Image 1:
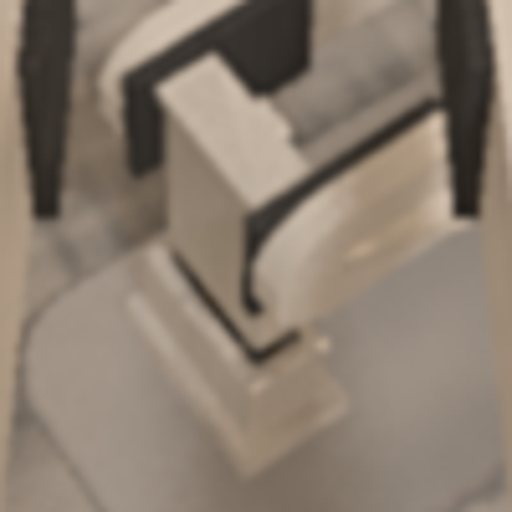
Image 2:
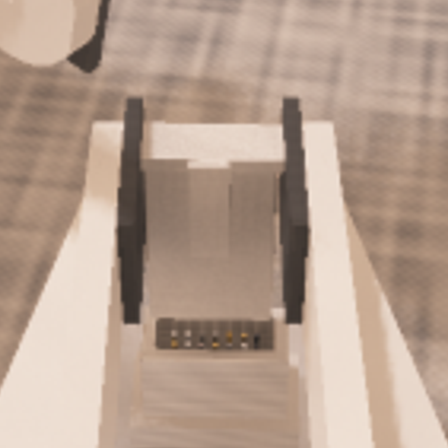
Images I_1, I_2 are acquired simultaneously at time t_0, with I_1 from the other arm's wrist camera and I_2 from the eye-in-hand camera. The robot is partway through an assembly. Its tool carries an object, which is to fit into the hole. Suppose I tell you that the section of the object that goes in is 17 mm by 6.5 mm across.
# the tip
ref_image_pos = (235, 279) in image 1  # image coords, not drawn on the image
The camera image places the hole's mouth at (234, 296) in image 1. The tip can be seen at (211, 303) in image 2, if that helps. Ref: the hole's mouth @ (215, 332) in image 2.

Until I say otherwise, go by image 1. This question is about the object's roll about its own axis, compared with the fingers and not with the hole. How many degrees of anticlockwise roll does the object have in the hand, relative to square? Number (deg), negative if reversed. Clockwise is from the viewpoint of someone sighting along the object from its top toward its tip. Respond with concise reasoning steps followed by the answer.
Across its tip, its midline runs from (210, 294) to (259, 264)
Square in the fingers, that would run from (211, 295) to (258, 263)
So it's rolled about 2° clockwise
Answer: -2
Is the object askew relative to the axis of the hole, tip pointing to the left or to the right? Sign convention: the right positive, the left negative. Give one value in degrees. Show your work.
Tip at (235, 279)
20 mm back along its center line: (237, 187)
If it were straight, that would be at (236, 186)
The difference has a component of 0.3 px to the right
At about 9.82 px/mm, that's 0.3 / 9.82 = 0.0 mm
Its top leans asin(0.0 / 20) = 0° that way
Answer: 0
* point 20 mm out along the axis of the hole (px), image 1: (236, 207)
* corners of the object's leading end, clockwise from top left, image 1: (167, 238), (215, 209), (304, 321), (255, 352)
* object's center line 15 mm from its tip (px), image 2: (210, 226)
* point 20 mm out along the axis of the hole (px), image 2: (215, 232)
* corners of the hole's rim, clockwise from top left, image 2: (157, 313), (275, 316), (276, 351), (154, 349)
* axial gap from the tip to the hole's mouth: 5.6 mm
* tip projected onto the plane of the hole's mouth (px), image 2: (211, 329)
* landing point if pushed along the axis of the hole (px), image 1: (234, 302)
